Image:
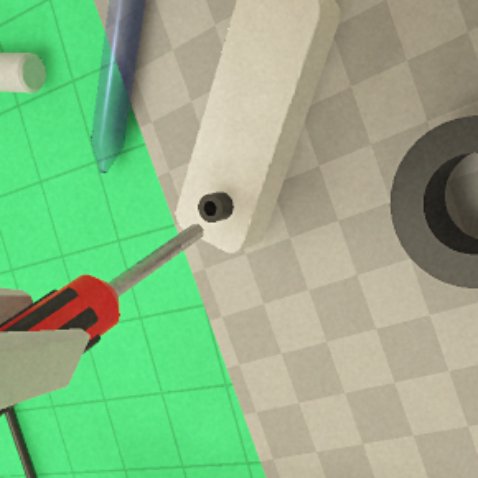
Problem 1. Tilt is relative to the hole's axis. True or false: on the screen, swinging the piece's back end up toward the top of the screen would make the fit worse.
False
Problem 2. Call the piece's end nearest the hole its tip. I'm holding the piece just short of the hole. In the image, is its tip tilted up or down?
Up
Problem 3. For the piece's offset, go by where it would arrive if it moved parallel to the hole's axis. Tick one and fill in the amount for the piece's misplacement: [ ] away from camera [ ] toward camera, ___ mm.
Toward camera, 1.9 mm
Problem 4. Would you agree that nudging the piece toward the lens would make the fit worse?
Yes
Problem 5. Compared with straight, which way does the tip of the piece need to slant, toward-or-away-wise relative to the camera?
Away from the camera
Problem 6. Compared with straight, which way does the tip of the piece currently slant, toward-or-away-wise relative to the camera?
Toward the camera
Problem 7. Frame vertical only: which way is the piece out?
Toward the bottom
